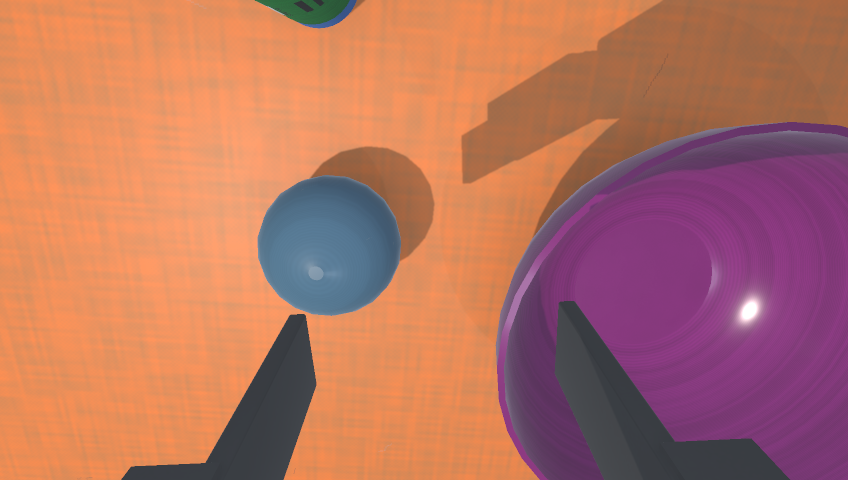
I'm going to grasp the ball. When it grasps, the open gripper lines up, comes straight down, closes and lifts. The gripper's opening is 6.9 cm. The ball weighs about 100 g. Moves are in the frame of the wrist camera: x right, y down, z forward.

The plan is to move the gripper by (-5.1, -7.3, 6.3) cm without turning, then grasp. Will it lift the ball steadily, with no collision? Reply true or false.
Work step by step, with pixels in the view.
Open fingertips: (228, 140) and (390, 132)
Their height above the table: 4.9 cm
Way in: clear.
Between the pads: nothing. They close 1.2 cm to the side of it.
Answer: false
